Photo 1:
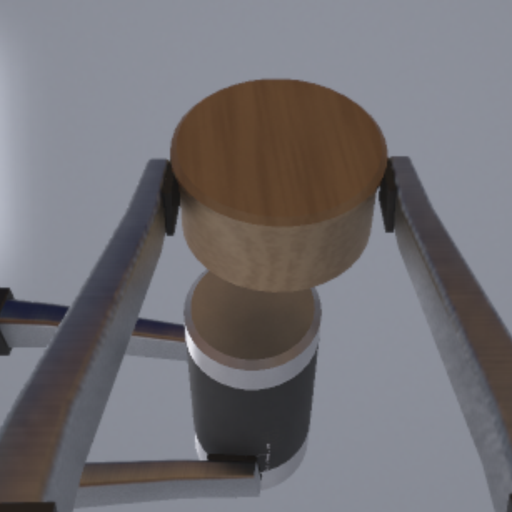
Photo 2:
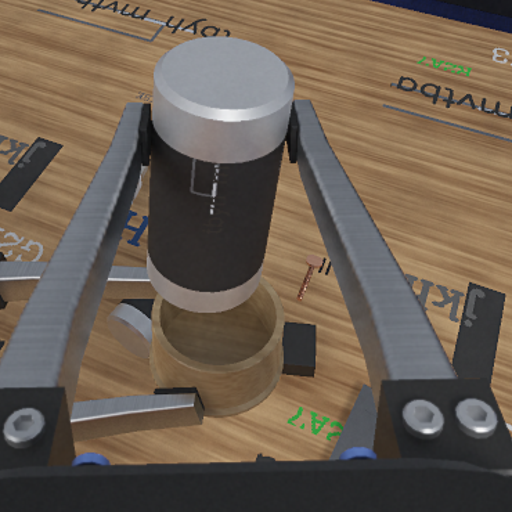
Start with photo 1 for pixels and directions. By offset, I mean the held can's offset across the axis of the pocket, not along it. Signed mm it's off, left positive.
5.9 mm
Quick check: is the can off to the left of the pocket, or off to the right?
It's off to the left.
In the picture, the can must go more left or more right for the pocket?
More right
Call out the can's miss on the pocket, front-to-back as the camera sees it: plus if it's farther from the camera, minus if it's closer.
-4.8 mm
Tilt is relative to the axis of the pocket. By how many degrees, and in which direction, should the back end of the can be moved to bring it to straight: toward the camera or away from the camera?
3°, toward the camera
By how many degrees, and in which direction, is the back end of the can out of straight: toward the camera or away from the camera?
3°, away from the camera
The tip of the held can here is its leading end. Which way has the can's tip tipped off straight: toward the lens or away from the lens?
Toward the lens, by 3°.
